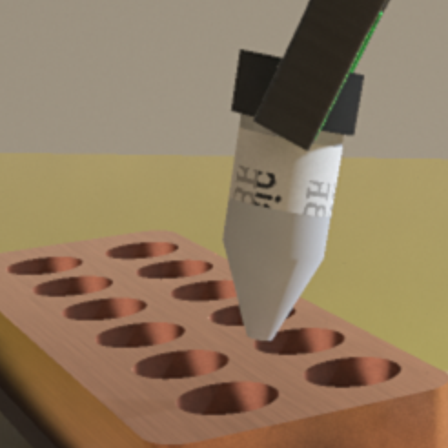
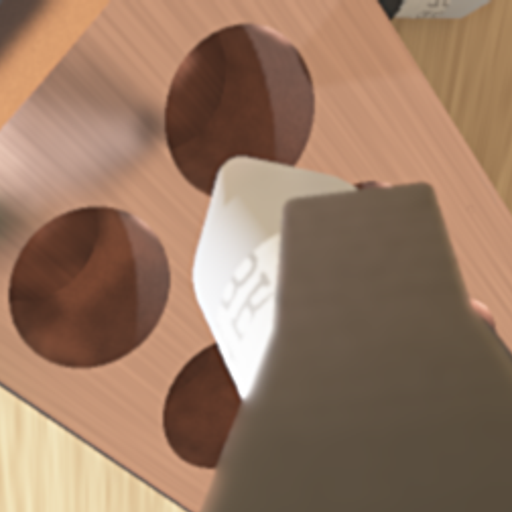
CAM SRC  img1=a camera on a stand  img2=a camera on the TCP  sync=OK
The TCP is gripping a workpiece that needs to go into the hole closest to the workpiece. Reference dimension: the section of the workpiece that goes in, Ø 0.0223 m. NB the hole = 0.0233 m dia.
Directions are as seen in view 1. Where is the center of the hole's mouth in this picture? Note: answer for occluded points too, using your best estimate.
(227, 397)
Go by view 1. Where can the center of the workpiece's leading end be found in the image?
(259, 337)
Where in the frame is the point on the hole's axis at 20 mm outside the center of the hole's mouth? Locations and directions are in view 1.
(217, 312)
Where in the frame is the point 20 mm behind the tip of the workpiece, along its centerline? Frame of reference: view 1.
(273, 249)
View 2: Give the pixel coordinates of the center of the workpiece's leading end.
(239, 177)
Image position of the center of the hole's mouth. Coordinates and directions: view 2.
(242, 116)
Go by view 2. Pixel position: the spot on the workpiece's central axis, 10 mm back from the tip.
(263, 218)
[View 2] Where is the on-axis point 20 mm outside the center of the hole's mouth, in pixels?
(321, 155)
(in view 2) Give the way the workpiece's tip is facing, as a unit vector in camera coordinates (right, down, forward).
[-0.34, -0.68, 0.65]
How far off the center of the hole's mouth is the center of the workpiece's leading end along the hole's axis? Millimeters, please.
13.1 mm
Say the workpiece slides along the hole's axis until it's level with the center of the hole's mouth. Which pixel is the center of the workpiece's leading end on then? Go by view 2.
(192, 150)
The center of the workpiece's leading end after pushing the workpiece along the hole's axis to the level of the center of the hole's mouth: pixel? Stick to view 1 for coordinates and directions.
(265, 393)
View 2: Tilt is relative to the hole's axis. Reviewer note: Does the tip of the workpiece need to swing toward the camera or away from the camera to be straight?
The tip needs to swing 4.8° toward the camera.
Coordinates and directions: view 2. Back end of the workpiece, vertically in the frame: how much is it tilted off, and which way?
15.2°, down
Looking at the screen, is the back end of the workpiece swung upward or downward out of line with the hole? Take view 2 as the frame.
downward
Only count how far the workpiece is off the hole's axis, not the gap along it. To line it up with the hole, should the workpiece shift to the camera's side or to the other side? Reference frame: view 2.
the other side
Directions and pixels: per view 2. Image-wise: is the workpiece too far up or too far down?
Too far down
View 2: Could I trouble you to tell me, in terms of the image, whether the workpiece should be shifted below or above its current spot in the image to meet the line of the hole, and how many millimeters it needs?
Above, 7.1 mm
